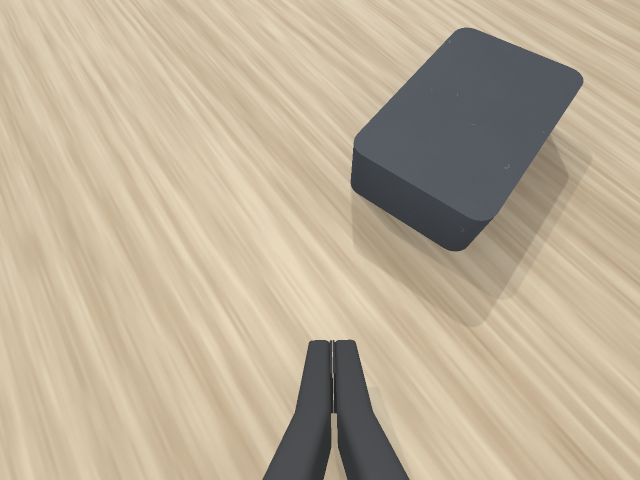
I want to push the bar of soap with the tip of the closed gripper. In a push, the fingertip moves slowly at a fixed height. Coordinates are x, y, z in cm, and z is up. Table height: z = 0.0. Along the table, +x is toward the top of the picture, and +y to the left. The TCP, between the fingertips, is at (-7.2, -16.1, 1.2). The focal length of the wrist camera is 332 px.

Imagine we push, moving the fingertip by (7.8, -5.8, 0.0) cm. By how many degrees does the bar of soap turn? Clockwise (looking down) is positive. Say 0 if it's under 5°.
-15
